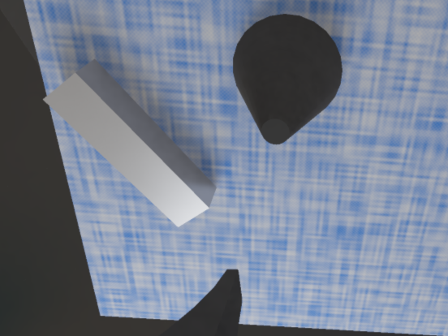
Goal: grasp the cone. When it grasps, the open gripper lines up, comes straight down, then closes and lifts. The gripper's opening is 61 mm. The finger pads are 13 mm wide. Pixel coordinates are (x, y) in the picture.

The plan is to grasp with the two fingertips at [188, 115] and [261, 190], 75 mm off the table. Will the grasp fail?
Yes.
